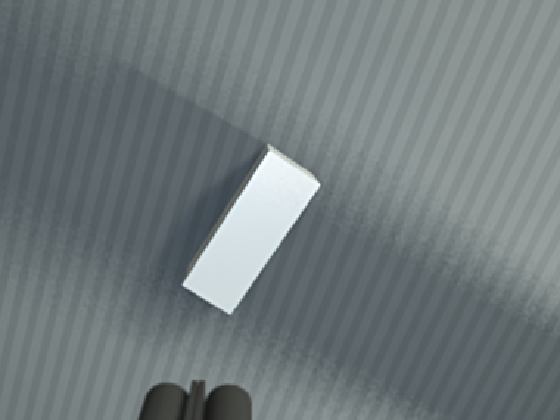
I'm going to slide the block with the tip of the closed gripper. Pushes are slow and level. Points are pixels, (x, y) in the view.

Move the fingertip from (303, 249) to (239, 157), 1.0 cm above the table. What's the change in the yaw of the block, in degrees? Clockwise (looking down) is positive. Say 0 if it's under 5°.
-52
